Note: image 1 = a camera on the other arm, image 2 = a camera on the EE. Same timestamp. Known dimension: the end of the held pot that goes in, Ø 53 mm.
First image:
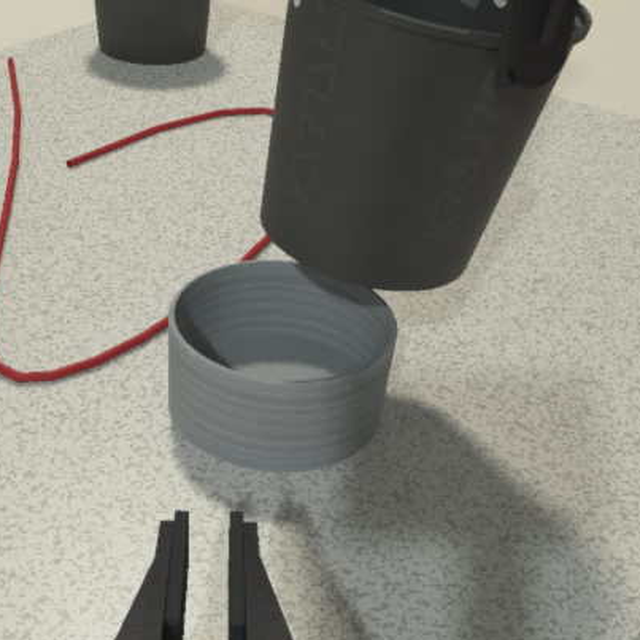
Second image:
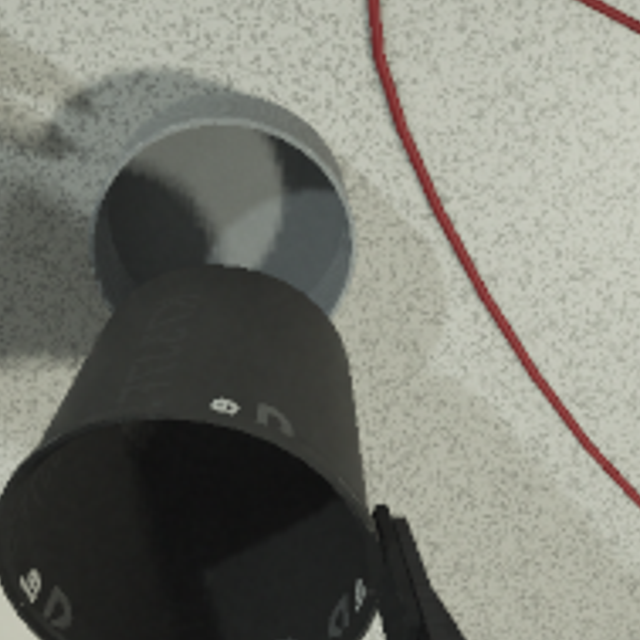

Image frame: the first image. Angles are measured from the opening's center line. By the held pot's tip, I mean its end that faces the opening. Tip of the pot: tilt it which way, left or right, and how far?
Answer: 7° to the right

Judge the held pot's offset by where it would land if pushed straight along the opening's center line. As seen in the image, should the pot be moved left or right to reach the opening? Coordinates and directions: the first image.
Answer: Left

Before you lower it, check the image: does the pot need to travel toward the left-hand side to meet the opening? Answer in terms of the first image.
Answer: Yes

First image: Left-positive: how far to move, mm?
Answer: 17.4 mm

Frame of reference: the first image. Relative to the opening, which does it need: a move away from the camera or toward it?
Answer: toward

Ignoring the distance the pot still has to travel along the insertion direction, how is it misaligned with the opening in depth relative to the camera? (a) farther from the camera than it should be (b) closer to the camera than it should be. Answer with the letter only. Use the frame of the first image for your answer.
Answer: a
